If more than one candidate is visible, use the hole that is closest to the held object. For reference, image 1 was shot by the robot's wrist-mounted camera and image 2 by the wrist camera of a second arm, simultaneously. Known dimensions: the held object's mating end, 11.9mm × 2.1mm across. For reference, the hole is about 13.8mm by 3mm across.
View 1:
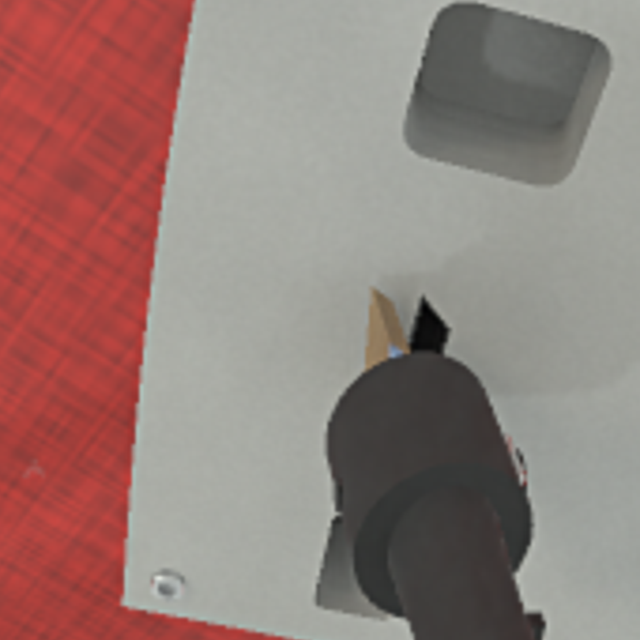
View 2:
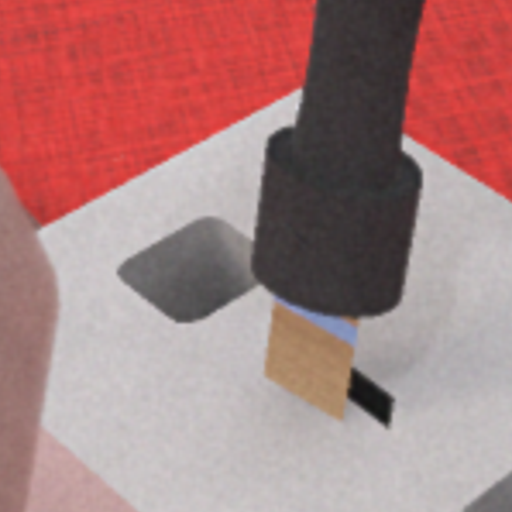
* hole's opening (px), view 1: [421, 362]
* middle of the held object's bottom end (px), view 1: [377, 334]
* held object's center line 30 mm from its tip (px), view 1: [443, 545]
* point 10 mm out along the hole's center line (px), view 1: [411, 419]
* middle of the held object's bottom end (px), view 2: [308, 395]
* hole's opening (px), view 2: [356, 387]
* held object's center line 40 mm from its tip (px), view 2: [357, 75]
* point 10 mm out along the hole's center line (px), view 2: [348, 323]
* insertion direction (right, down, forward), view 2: [-0.03, 0.76, 0.65]
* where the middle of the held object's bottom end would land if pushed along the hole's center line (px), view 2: [309, 399]
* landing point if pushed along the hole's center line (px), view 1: [378, 331]

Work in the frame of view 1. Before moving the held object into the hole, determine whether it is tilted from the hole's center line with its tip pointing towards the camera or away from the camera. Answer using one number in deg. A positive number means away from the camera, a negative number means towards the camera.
-1

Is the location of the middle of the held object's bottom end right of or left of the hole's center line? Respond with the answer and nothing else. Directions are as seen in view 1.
left

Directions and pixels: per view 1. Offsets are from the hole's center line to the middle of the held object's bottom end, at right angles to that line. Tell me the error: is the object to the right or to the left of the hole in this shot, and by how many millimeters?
To the left, 5 millimeters

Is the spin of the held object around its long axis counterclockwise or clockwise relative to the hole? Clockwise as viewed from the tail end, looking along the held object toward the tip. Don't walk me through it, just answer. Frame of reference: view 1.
counterclockwise

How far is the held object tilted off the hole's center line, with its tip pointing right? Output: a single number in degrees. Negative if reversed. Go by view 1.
-17

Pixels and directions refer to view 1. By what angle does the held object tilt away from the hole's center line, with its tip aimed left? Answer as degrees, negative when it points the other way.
17

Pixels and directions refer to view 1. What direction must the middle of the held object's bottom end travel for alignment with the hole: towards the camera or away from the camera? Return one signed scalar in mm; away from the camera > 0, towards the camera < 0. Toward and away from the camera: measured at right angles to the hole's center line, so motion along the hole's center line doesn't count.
3

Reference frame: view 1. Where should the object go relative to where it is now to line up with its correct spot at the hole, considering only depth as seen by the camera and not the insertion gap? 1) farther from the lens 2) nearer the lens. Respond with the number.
1

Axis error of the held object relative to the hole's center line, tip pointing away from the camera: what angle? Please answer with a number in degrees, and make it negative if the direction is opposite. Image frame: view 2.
-10

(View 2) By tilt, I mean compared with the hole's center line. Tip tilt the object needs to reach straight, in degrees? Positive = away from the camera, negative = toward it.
+10°
